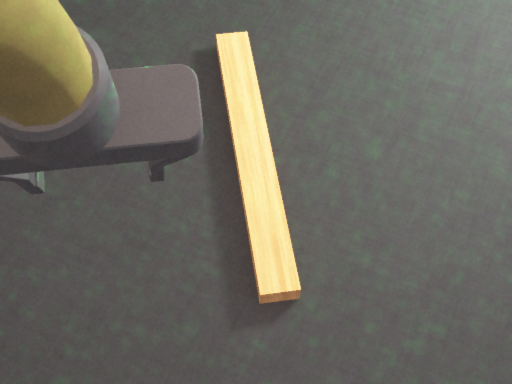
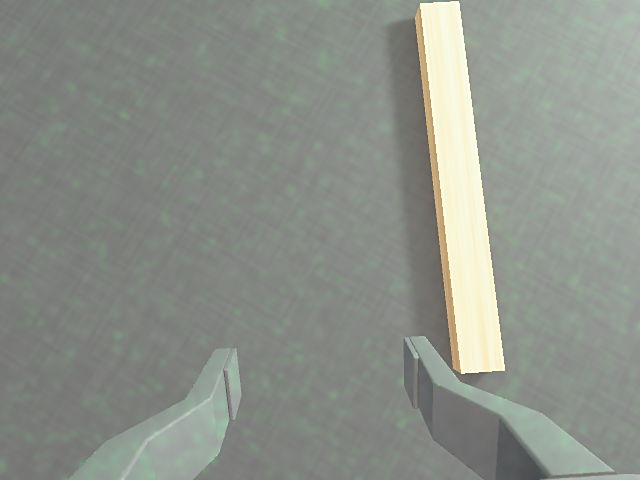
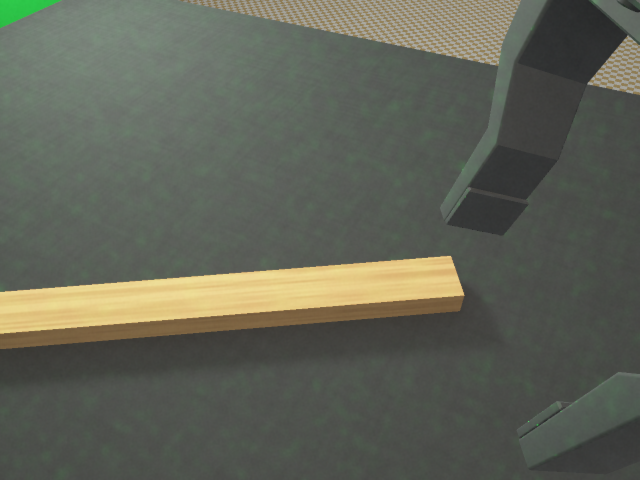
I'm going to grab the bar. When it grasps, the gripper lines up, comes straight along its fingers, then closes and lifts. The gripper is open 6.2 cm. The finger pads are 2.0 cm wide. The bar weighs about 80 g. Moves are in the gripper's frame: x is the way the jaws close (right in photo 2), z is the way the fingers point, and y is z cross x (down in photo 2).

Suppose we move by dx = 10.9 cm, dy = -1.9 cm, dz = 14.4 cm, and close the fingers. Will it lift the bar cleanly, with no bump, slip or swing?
Yes.

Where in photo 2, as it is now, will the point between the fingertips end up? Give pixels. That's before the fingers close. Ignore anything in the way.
(460, 226)

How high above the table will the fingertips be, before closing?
0.9 cm

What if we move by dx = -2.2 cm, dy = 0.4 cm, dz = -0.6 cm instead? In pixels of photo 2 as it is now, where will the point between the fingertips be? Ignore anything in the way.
(262, 390)

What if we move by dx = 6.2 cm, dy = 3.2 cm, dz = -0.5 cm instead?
(487, 437)

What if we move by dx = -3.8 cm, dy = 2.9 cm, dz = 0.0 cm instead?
(229, 439)

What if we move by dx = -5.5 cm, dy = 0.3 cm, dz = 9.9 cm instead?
(230, 290)
